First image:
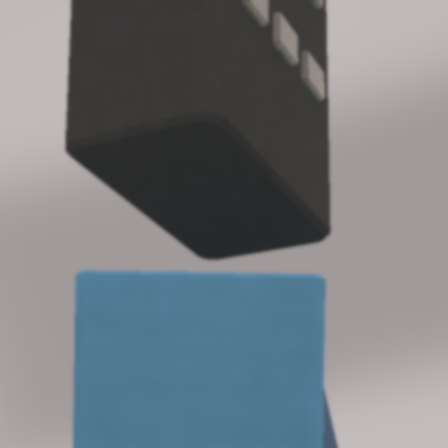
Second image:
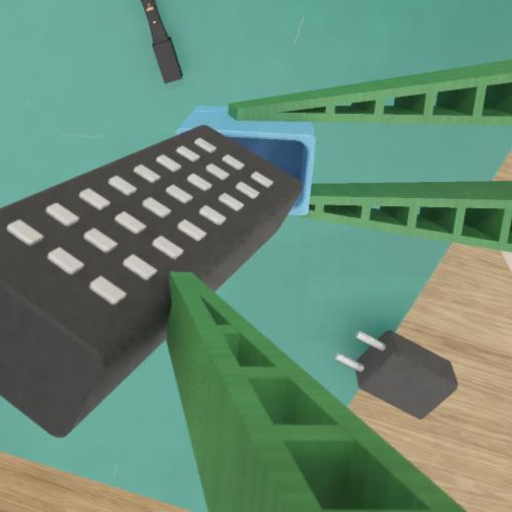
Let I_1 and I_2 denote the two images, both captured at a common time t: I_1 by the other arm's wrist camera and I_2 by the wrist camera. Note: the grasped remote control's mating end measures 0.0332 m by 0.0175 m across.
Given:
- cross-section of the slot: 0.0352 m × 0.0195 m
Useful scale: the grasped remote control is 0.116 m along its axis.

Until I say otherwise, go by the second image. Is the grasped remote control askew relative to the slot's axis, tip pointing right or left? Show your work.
Tip at [237, 178]
50 mm back along its center line: [166, 225]
If it were straight, that would be at [223, 229]
The difference has a component of 58.0 px left
At about 4.67 px/mm, that's 58.0 / 4.67 = 12.4 mm
Its back end leans asin(12.4 / 50) = 14° that way, so its tip points right
=> Right
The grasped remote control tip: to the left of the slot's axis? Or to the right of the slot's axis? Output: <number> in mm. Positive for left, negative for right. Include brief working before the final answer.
Tip at [237, 178], slot at [241, 172]
Gap along the axis ≈ 10.1 mm
Pushed straight in, it lands at [239, 171]
Its miss has a component of 1.9 px left
Scale that way ≈ 3.59 px/mm
Offset = 1.9 / 3.59 = 0.5 mm
=> +0.5
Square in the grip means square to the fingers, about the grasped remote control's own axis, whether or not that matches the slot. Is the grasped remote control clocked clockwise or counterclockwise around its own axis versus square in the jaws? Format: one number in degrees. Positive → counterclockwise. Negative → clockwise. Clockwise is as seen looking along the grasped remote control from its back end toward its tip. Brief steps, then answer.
Across its tip, its midline runs from [188, 149] to [288, 210]
Square in the fingers, that would run from [182, 171] to [296, 186]
So it's rolled about 24° clockwise
=> -24
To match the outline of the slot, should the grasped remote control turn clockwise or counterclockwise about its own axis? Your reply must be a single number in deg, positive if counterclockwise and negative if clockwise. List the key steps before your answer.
Across its tip, its midline runs from [188, 149] to [288, 210]
Matched to the slot, that would run from [182, 172] to [296, 186]
So it's rolled about 25° clockwise
=> +25
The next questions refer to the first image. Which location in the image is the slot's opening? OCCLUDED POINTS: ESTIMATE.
[204, 293]
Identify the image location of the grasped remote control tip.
[208, 200]
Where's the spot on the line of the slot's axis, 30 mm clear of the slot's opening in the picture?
[209, 12]
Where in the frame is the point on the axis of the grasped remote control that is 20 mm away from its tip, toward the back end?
[209, 34]
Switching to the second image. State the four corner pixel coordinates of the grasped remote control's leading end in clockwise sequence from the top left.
[201, 123], [304, 184], [273, 234], [175, 173]
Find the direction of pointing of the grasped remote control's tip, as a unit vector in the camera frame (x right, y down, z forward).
[0.49, -0.27, 0.83]
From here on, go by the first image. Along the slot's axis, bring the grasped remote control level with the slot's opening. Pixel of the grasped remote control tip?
[206, 293]
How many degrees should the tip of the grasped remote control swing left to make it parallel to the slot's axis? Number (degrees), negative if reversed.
0
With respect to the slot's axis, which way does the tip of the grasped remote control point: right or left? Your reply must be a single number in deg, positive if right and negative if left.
0
